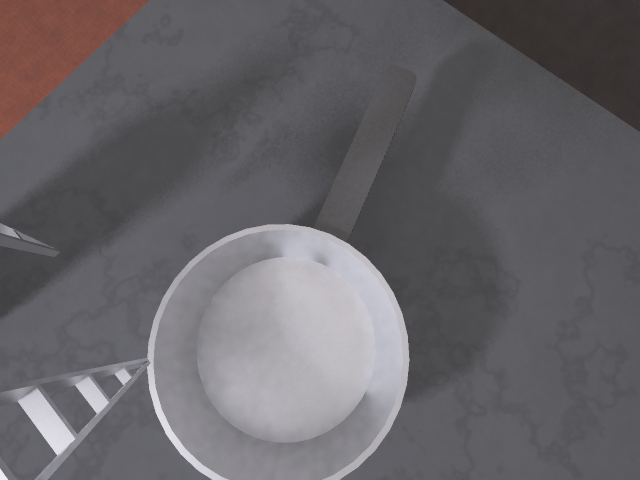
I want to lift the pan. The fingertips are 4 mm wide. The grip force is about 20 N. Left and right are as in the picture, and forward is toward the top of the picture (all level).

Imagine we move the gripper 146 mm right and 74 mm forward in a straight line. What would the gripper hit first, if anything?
Nothing
